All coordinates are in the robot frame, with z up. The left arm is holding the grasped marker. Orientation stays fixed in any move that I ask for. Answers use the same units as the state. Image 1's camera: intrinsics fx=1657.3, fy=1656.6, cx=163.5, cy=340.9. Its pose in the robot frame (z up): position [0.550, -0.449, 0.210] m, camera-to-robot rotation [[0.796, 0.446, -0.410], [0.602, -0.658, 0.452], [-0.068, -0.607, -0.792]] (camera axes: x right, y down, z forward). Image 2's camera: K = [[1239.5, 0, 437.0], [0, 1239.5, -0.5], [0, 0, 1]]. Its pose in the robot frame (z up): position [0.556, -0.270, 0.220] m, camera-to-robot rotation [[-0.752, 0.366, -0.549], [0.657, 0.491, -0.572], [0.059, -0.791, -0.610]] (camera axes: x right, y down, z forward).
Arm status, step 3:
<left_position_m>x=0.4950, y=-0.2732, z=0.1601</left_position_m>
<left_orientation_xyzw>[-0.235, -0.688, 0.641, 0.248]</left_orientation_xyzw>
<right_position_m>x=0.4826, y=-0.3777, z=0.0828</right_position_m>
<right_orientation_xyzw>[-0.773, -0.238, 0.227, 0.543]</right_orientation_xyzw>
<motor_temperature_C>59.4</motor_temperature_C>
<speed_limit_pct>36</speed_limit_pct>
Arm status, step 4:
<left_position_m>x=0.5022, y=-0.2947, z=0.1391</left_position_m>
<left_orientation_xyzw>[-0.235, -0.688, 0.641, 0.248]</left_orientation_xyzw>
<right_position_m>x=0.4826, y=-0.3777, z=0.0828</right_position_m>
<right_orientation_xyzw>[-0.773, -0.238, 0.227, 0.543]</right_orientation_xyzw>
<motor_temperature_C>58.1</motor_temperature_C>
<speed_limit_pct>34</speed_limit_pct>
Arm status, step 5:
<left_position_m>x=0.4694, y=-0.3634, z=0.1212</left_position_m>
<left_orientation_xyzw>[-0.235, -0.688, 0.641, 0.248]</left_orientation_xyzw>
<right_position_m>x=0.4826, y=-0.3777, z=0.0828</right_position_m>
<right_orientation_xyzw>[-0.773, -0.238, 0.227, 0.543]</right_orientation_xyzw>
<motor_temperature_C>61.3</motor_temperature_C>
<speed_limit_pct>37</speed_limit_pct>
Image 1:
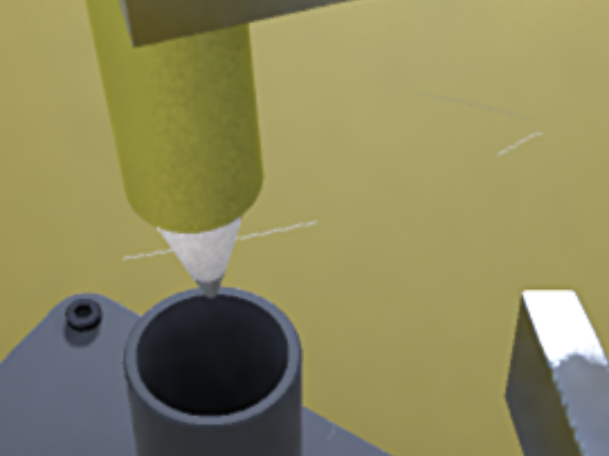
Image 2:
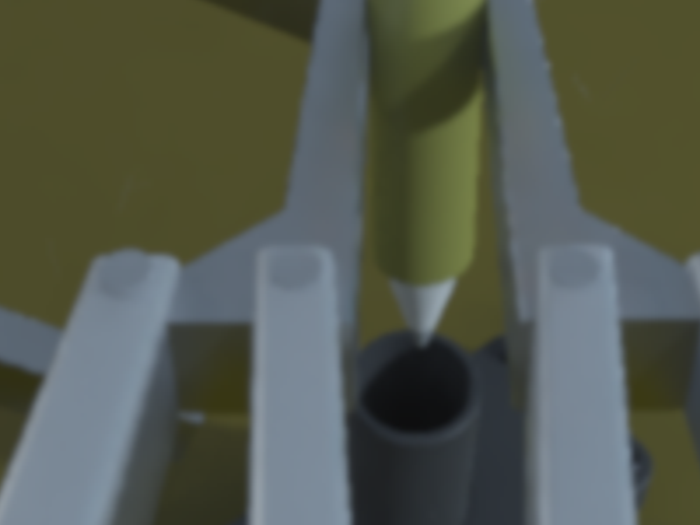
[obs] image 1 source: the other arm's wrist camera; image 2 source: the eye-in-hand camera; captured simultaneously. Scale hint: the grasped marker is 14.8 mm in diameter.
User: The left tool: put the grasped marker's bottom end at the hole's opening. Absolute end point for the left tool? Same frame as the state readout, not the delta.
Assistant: x=0.4694, y=-0.3641, z=0.1102

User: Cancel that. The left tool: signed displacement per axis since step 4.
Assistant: x=-0.0328, y=-0.0687, z=-0.0179

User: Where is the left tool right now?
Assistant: x=0.4694, y=-0.3634, z=0.1212
